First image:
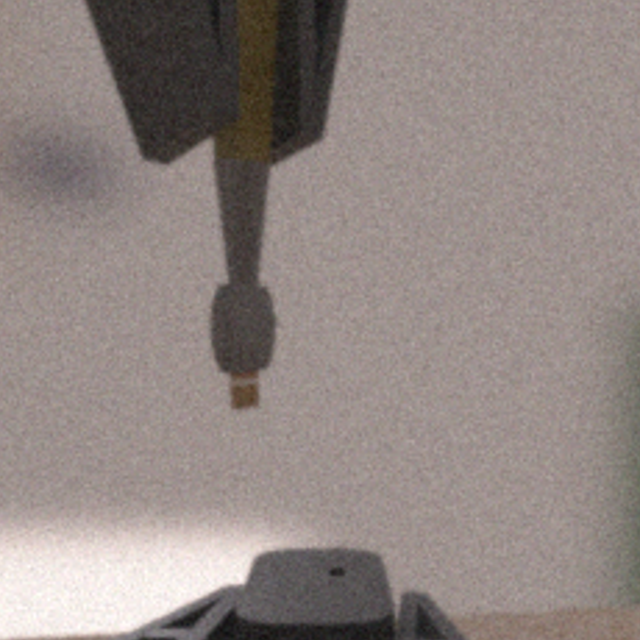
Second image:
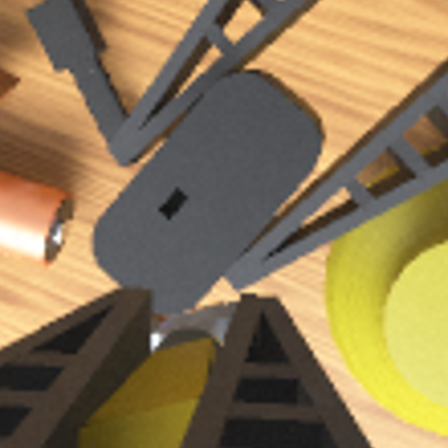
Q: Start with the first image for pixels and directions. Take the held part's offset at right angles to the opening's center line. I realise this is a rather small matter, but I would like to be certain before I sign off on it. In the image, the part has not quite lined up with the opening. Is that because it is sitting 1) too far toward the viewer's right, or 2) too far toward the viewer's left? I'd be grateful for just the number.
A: 2
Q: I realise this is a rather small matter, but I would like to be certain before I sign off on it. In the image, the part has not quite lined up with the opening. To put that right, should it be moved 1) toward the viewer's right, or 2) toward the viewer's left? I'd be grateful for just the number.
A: 1
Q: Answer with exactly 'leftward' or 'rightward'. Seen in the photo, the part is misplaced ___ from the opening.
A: leftward
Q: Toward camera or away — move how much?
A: 3.3 mm toward the camera.
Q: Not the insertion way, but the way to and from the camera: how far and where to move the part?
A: 3.3 mm closer to the camera
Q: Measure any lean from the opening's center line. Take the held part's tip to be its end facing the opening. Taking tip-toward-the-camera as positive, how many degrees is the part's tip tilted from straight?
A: -5 degrees
